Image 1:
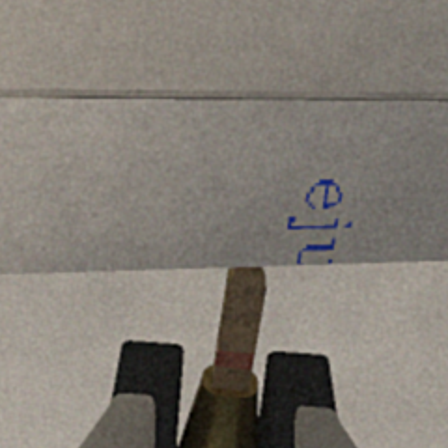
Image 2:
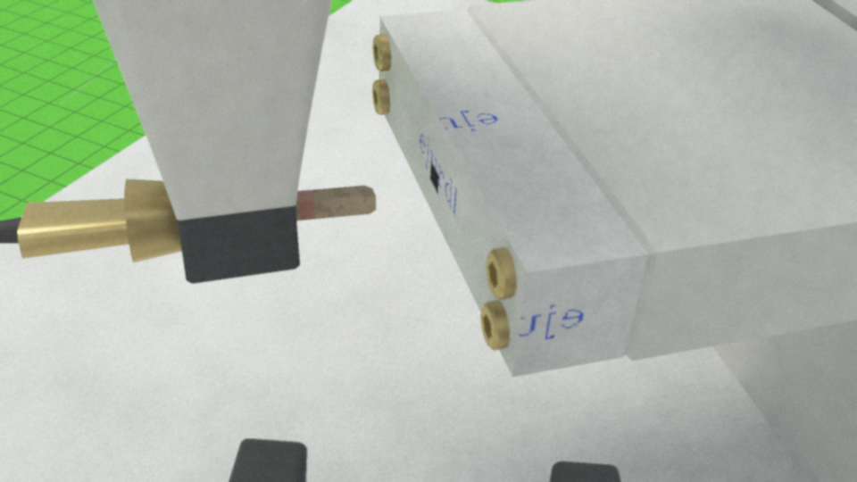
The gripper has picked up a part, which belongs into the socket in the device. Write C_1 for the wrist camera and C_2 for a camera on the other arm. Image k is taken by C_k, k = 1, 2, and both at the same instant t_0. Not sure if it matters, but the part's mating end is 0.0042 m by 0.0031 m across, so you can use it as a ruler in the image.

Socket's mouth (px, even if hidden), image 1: (267, 207)
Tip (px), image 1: (248, 270)
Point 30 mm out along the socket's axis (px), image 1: (240, 436)
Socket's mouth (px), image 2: (434, 177)
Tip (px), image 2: (374, 198)
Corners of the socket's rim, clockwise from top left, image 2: (430, 160), (439, 175), (438, 194), (429, 178)
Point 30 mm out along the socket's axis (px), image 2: (239, 201)
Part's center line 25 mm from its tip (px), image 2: (209, 213)
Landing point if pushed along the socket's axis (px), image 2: (432, 191)
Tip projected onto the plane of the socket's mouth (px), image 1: (256, 193)
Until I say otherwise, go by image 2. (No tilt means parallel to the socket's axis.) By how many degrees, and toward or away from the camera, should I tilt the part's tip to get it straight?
2 degrees, away from the camera.
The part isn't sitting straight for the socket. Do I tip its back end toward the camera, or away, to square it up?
Toward
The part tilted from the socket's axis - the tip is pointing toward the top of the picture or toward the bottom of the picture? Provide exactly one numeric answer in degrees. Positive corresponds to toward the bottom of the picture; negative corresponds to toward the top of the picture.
2
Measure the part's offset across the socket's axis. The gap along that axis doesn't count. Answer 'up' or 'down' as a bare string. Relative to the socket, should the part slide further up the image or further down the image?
up
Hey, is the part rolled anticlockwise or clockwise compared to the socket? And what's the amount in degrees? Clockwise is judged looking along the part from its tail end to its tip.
11° anticlockwise
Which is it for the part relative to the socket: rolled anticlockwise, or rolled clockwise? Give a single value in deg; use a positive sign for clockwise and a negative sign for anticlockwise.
-11
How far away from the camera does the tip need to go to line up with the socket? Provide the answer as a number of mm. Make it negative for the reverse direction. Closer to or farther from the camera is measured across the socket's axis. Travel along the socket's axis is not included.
-2
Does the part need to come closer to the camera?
Yes.
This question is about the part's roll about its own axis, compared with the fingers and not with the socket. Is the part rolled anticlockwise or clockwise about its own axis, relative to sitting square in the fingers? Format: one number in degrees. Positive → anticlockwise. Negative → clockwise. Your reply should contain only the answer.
0
